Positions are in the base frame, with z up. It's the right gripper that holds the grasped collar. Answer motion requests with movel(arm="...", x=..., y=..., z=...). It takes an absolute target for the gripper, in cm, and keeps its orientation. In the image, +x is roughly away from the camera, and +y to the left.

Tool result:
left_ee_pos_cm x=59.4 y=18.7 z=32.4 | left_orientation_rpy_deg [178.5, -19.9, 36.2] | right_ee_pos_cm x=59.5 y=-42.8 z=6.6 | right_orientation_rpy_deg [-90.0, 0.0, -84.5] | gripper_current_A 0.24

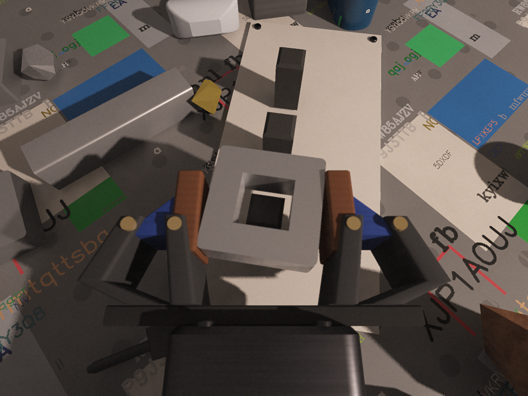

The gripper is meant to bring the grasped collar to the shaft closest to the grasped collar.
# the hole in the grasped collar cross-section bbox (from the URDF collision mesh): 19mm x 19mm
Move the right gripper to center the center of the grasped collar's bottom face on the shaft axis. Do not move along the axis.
movel(arm="right", x=59.7, y=-42.8, z=6.6)

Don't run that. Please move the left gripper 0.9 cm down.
movel(arm="left", x=59.4, y=18.7, z=31.5)
